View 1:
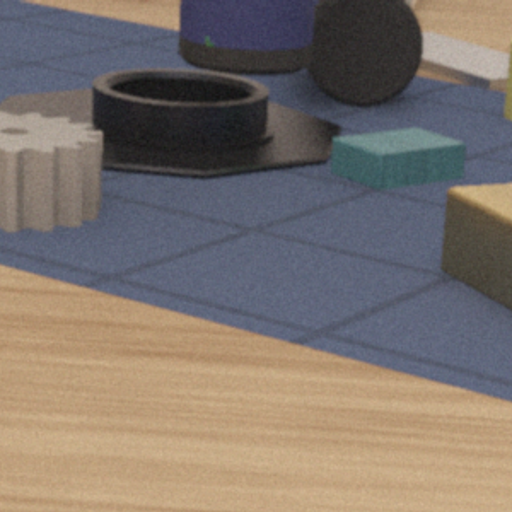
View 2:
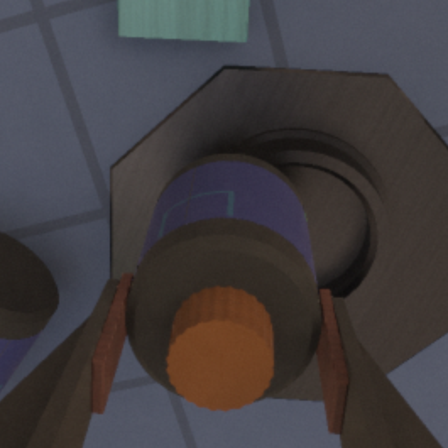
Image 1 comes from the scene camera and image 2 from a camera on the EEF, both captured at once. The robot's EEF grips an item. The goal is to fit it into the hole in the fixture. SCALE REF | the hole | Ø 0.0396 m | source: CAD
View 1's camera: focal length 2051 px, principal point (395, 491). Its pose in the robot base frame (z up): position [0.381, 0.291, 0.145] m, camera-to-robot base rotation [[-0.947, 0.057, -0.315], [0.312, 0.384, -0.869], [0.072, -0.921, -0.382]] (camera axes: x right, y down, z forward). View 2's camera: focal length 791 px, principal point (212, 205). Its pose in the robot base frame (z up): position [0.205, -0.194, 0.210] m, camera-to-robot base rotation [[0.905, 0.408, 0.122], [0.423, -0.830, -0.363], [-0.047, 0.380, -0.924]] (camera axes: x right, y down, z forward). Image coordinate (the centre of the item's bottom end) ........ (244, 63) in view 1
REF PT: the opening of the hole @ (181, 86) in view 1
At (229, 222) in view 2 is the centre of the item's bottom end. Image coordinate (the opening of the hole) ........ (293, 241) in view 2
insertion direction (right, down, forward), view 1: [-0.07, 0.92, 0.38]
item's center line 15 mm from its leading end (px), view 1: (247, 9)
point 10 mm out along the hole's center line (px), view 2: (295, 259)
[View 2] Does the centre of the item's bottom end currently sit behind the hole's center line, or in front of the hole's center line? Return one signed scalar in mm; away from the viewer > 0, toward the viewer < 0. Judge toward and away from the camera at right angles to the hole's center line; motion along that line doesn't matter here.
-8.6
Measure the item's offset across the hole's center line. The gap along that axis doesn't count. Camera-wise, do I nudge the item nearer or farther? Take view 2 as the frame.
farther
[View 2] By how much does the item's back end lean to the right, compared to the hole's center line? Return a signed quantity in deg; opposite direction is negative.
0
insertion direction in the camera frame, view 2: [0.05, -0.38, 0.92]
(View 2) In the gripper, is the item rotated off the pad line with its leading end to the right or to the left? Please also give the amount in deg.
0 deg
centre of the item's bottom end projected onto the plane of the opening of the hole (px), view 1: (243, 87)
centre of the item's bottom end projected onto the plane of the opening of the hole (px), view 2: (230, 212)
